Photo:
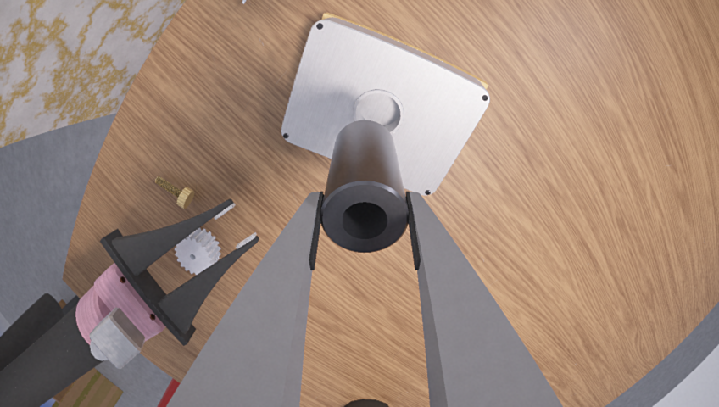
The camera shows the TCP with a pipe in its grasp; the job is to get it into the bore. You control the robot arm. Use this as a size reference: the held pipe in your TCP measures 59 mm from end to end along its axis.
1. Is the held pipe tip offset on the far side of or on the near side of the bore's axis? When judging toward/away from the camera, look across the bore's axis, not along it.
Near side
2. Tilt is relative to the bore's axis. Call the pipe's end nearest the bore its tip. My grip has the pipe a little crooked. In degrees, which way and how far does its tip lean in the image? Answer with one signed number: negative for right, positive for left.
6.4°
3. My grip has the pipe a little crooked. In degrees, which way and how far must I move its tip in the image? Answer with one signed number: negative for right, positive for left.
-6.4°
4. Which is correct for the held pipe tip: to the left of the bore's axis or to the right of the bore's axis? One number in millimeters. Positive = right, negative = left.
-2.3
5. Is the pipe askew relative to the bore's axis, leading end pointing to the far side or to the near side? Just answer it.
Far side
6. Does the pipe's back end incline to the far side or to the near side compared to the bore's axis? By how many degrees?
Near side, 5.5°
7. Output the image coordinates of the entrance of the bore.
(378, 114)
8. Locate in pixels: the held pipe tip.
(364, 148)
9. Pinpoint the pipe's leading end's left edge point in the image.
(335, 142)
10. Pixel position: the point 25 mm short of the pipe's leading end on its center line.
(364, 172)
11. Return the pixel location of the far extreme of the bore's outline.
(372, 134)
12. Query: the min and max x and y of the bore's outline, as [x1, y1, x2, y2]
[355, 93, 400, 134]
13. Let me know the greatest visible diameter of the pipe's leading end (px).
60 px
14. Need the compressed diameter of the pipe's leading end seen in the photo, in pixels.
55 px
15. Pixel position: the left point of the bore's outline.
(356, 108)
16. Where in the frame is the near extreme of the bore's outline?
(383, 94)
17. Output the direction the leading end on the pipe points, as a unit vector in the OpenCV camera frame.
[0.00, -0.55, 0.83]
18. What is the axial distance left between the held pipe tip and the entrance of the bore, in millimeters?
66.9 mm
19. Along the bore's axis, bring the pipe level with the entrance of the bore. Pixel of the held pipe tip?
(377, 103)
